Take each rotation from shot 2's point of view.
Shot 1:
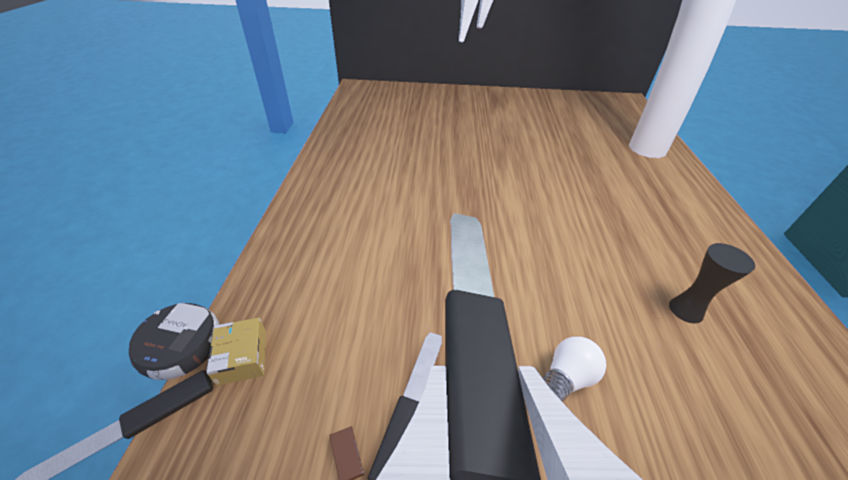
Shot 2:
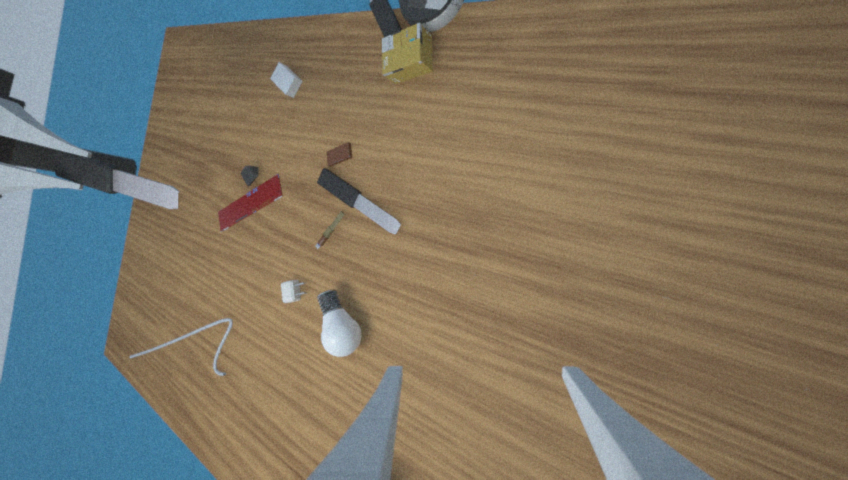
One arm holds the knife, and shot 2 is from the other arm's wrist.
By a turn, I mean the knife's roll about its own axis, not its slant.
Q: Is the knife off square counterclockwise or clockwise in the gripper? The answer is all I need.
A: Counterclockwise
